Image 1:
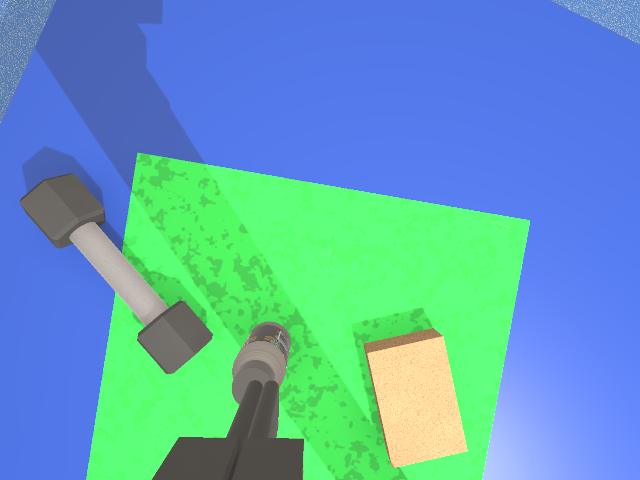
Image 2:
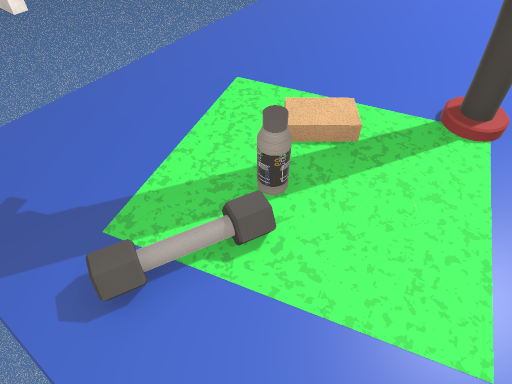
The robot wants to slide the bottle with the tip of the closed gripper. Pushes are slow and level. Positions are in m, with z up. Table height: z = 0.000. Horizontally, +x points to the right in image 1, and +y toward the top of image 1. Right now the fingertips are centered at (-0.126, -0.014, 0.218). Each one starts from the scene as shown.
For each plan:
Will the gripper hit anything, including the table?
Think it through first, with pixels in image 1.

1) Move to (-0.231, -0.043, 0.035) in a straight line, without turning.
Path of the gripper's tip: (263, 406) to (165, 346)
Height above the table: 0.218 m to 0.035 m
After 0.200 m, a finger hits the dumbbell at (169, 359).
Answer: Yes

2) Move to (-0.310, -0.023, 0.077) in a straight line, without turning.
Path of the gripper's tip: (263, 406) to (37, 337)
Height above the table: 0.218 m to 0.077 m
Nothing is in the way.
Answer: No

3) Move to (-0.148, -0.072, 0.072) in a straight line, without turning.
Path of the gripper's tip: (263, 406) to (257, 397)
Height above the table: 0.218 m to 0.072 m
After 0.118 m, a finger hits the bottle at (266, 403).
Answer: Yes
